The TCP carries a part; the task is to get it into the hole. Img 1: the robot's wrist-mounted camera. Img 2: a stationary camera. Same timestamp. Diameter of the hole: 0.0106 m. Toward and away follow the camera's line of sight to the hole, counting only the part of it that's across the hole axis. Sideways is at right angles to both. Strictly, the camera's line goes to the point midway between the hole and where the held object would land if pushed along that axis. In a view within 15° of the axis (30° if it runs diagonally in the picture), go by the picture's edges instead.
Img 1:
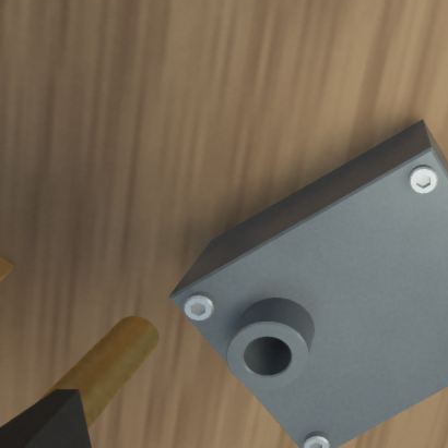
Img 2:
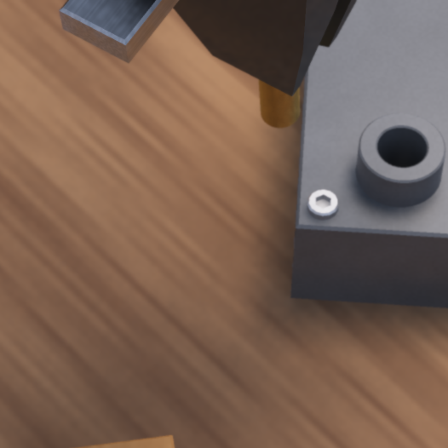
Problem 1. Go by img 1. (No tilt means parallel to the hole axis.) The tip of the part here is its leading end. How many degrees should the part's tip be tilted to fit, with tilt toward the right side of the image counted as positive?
-5.2°
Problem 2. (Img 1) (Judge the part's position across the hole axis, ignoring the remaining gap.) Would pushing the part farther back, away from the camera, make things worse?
No
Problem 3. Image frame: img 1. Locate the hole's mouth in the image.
(267, 357)
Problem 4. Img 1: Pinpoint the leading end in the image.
(136, 335)
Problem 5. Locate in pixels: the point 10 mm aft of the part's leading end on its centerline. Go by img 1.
(97, 377)
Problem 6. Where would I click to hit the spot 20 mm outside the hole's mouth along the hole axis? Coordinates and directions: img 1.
(240, 434)
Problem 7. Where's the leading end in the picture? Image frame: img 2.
(280, 111)
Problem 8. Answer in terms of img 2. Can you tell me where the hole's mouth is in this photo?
(402, 146)
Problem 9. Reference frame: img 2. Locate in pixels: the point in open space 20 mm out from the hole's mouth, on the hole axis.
(410, 87)
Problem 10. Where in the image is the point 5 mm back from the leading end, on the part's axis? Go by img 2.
(279, 97)
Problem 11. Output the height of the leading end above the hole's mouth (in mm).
16.3 mm
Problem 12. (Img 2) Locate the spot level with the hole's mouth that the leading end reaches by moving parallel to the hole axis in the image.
(277, 158)
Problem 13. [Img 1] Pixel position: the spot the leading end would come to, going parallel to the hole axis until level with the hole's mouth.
(176, 283)
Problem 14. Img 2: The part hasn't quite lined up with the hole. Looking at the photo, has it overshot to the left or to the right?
It has overshot to the left.
